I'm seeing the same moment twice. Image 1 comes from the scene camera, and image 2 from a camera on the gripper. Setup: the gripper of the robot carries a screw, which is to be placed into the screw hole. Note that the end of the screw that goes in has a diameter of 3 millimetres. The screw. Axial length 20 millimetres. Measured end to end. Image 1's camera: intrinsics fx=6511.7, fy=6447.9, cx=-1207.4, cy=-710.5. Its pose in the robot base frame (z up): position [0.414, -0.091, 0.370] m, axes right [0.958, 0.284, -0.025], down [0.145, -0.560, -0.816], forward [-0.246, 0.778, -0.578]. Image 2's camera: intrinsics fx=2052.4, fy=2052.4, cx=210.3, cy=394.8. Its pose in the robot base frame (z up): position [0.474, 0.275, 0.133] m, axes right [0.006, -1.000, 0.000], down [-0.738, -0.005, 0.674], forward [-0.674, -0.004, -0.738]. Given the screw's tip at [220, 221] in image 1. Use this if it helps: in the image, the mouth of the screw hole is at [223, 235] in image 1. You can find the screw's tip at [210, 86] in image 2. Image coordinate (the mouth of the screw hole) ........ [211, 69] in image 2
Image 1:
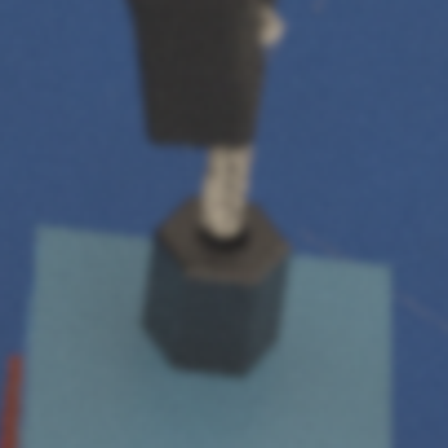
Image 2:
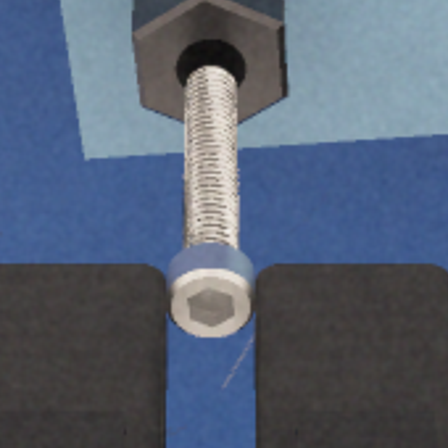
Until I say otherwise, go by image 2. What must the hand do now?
It's lined up and straight, so slide it straight in.
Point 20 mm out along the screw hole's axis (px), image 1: [251, 34]
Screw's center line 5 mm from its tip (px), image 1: [227, 172]
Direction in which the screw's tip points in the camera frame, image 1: [0.02, 0.82, 0.58]
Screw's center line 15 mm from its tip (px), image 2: [210, 246]
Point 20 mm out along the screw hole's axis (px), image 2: [211, 286]
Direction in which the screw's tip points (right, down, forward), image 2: [0.00, -0.67, 0.74]
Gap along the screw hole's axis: 1.3 mm
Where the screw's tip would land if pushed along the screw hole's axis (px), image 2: [210, 73]
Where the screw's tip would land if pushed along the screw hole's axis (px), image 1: [218, 234]
